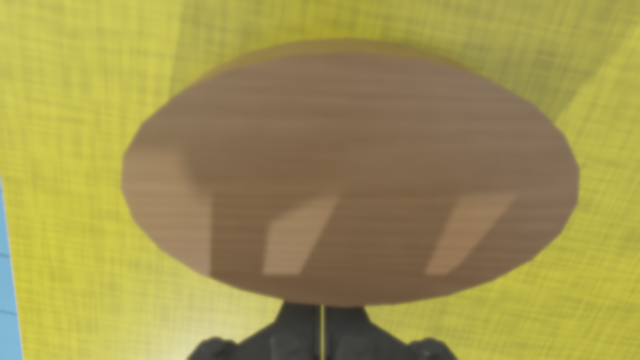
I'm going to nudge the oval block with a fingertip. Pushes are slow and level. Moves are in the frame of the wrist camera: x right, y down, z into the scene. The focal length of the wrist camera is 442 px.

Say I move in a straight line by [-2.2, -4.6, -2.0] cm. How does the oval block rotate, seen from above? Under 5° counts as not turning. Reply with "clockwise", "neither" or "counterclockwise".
clockwise

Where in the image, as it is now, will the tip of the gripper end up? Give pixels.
[215, 127]

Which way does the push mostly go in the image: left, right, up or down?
up

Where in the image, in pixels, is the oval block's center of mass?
[346, 172]

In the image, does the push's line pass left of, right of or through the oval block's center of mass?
Left of it

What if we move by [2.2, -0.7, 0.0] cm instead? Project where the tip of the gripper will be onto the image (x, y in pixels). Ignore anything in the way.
[409, 292]
